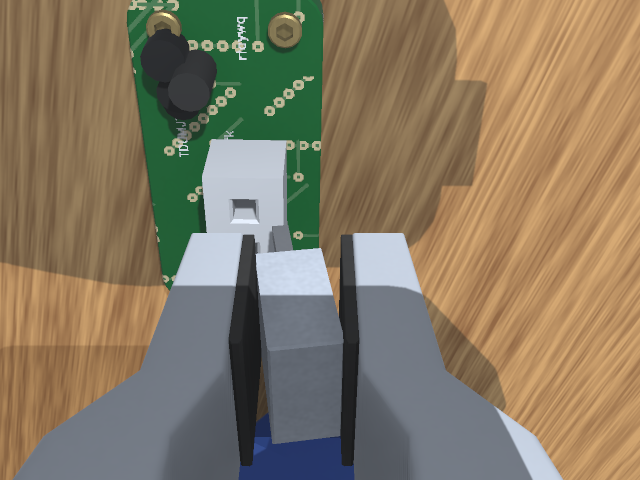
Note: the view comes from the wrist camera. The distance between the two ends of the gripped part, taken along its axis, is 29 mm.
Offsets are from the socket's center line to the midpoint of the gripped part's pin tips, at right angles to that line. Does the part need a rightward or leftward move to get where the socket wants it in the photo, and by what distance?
Leftward, 5.8 mm
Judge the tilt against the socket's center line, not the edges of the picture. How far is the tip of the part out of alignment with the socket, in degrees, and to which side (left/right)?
9 degrees, left
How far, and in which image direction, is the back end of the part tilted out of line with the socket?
9° to the right
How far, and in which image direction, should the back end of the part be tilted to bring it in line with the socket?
9° to the left
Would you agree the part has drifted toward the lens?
No
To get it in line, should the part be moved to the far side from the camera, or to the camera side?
To the camera side, 1.5 mm.
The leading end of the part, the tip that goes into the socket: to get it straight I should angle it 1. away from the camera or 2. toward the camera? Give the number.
2
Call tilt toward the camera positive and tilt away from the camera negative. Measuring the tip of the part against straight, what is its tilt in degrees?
-2°
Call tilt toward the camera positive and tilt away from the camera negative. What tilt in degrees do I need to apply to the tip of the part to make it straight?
+2°
